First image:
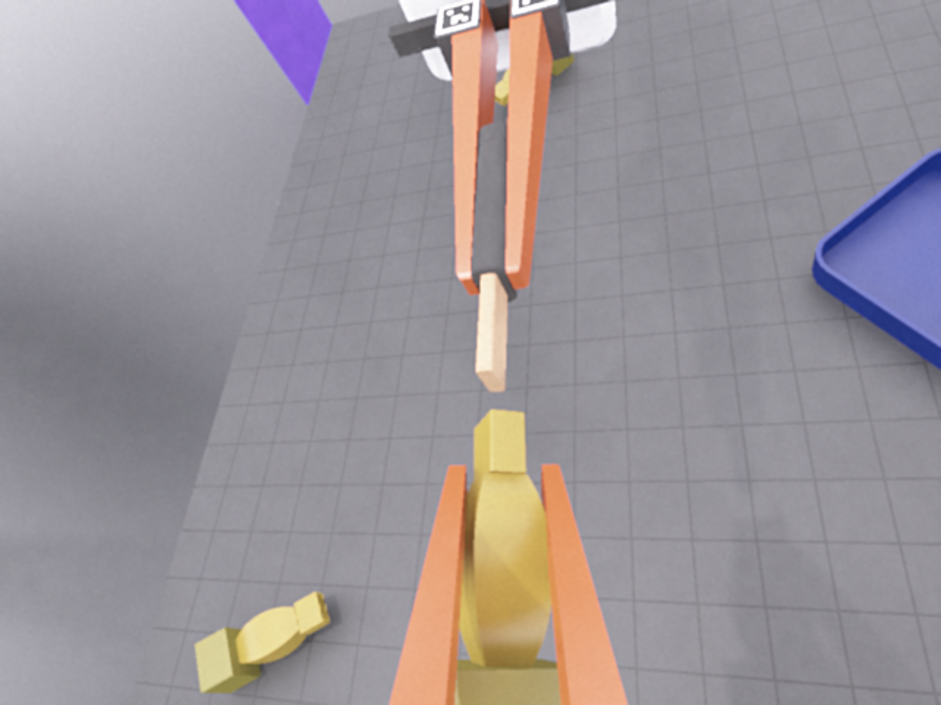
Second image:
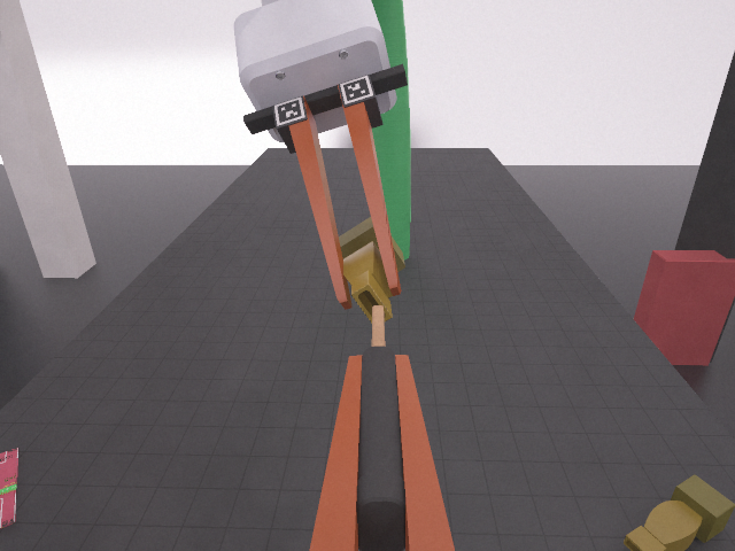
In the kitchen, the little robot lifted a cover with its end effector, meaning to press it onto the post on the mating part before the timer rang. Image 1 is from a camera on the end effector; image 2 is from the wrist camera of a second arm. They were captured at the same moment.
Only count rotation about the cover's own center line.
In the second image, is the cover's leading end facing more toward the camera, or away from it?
toward
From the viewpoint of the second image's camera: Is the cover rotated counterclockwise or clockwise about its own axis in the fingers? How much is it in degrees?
counterclockwise, 16°
